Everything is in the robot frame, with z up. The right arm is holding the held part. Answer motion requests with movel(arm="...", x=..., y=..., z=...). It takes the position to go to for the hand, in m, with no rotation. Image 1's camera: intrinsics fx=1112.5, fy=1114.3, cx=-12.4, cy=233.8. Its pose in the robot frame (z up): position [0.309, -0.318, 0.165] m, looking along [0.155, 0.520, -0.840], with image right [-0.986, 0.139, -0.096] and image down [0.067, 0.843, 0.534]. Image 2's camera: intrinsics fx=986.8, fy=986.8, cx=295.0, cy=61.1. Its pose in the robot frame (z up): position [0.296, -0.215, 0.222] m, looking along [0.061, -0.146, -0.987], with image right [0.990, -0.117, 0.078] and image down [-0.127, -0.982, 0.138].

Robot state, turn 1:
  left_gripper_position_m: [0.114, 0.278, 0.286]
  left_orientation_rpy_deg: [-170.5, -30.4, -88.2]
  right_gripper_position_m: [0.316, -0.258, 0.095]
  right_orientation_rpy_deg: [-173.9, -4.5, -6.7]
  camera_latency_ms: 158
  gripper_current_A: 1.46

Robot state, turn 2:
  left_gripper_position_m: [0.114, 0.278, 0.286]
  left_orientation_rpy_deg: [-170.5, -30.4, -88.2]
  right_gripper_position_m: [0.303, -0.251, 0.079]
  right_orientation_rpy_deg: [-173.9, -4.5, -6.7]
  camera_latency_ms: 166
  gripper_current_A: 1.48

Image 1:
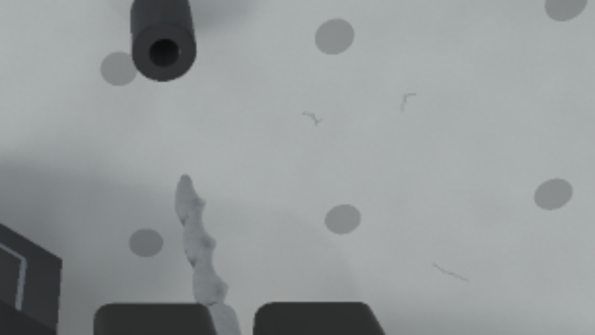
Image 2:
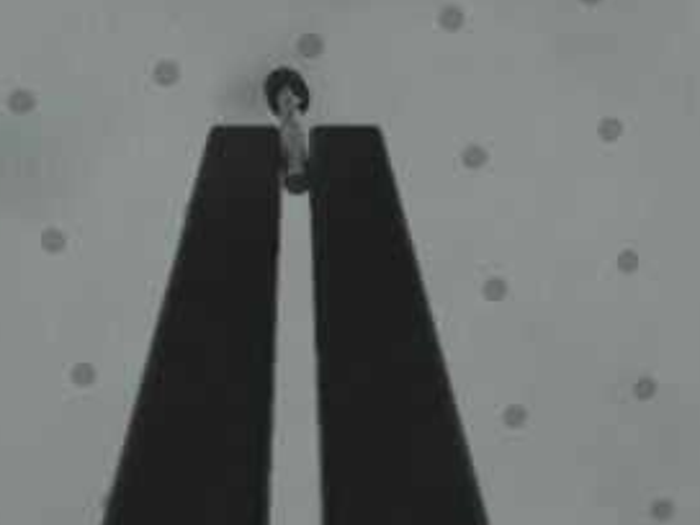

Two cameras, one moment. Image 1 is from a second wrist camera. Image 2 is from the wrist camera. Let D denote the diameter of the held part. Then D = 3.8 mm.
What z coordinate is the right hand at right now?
0.079 m
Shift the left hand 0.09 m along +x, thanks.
movel(arm="left", x=0.204, y=0.278, z=0.286)
